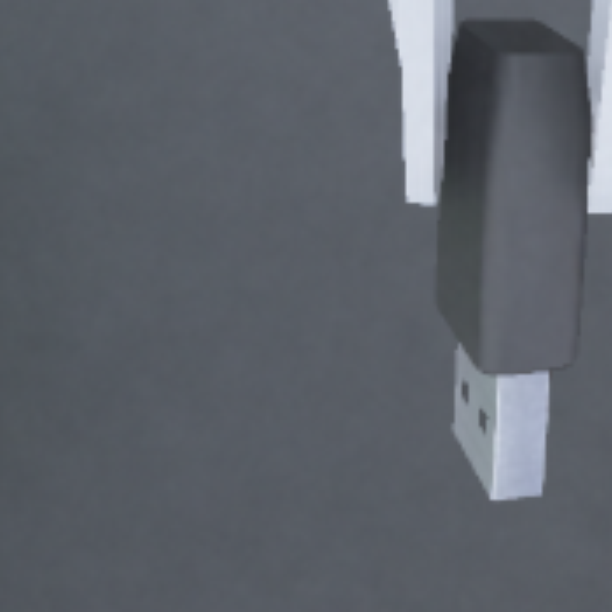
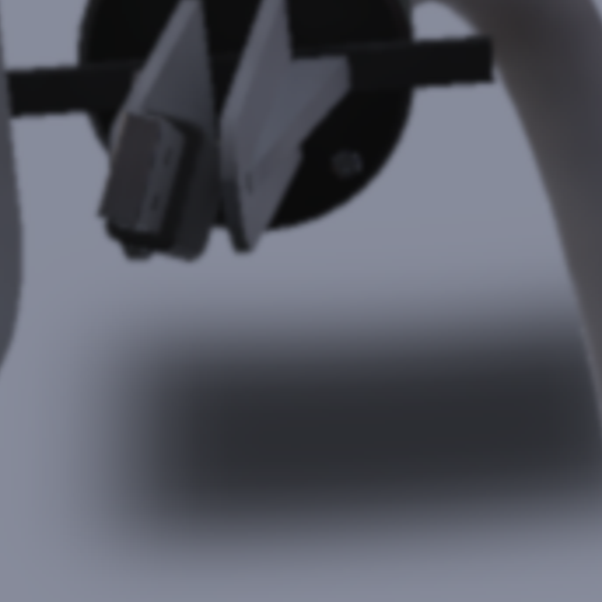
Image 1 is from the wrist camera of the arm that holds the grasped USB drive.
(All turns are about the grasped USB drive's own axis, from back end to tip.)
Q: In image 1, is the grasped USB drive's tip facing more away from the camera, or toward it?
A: Away
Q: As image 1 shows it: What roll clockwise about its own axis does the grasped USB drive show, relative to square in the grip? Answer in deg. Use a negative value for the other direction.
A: -19
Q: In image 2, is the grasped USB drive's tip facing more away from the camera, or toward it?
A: Toward
